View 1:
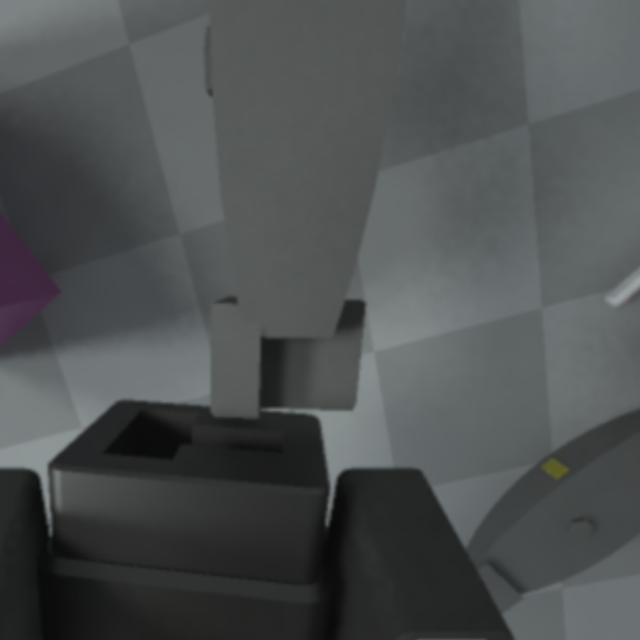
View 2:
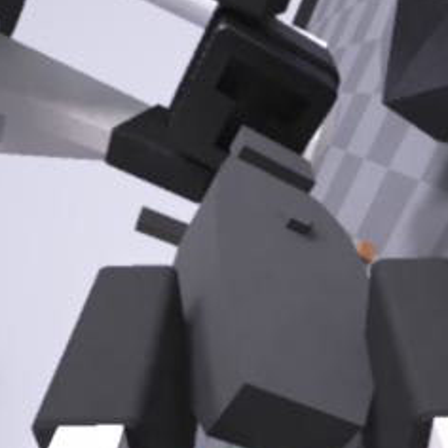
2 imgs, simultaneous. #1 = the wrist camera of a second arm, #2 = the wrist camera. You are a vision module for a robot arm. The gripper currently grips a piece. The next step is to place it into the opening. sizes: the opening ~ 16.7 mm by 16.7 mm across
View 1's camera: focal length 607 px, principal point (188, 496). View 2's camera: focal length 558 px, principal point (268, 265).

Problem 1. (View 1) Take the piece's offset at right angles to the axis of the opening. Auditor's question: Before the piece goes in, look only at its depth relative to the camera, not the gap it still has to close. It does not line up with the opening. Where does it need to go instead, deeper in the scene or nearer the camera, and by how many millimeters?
Nearer the camera, 6 mm
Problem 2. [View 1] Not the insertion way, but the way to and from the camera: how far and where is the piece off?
6 mm too far from the camera
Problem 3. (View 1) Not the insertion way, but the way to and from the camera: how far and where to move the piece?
6 mm closer to the camera
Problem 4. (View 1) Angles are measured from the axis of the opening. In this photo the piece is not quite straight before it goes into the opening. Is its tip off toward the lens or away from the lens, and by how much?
Toward the lens, 2°
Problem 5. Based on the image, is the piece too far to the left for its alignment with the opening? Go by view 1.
No
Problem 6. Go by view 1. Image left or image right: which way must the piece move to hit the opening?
Image left
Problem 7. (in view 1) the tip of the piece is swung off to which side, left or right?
right
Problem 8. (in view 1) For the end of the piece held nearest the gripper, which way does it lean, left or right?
left
